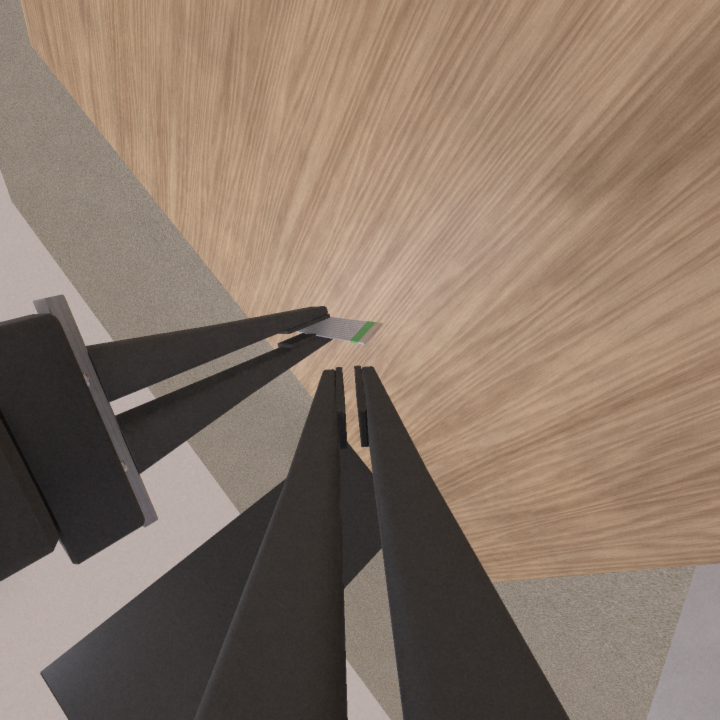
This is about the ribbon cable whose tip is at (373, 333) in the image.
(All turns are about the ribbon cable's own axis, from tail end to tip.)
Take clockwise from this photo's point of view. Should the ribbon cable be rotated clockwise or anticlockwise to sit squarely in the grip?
clockwise

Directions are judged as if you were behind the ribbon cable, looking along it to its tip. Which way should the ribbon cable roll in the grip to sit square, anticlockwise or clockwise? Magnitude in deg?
anticlockwise, 23°

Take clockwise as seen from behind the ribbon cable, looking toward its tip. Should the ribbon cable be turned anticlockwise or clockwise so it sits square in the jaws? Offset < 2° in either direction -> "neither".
anticlockwise

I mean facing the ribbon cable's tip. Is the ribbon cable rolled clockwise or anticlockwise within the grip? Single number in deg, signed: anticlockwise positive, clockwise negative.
23

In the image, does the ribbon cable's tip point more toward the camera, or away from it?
toward
